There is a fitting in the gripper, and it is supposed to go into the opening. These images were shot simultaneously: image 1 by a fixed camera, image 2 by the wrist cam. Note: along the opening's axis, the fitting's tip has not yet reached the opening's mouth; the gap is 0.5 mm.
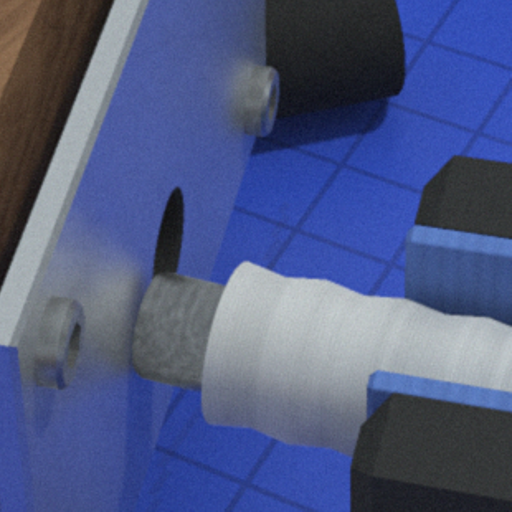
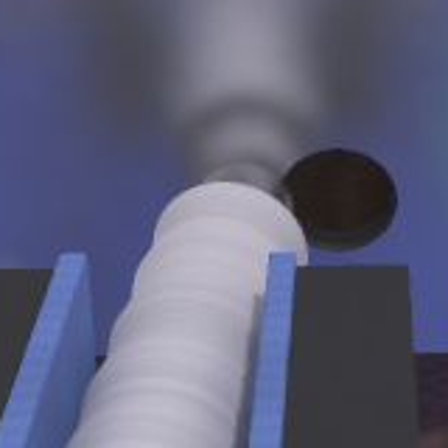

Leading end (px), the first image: (150, 323)
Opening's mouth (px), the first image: (168, 251)
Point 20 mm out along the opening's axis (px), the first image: (451, 298)
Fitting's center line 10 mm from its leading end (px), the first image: (289, 357)
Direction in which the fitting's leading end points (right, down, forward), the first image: [-0.90, -0.19, 0.39]
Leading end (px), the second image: (245, 203)
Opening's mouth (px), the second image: (337, 200)
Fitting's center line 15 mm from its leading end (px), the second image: (201, 339)
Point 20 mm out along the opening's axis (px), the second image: (331, 397)
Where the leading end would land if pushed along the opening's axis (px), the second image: (245, 199)
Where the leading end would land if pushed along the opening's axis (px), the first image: (143, 322)

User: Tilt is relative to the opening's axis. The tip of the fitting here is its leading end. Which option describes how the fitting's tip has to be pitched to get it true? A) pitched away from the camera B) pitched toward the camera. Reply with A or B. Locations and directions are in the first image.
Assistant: B

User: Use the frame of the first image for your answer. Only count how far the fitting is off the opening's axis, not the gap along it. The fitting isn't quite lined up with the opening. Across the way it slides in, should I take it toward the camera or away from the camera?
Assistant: away

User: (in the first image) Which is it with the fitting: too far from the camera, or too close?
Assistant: Too close to the camera, 5 mm.

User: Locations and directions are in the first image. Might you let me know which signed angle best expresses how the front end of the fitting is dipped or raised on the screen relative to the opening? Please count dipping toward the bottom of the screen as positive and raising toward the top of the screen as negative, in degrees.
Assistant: -3.7°

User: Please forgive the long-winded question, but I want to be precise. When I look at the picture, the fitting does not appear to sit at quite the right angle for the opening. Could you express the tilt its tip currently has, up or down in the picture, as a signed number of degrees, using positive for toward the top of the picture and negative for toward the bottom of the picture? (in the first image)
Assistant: +3.7°
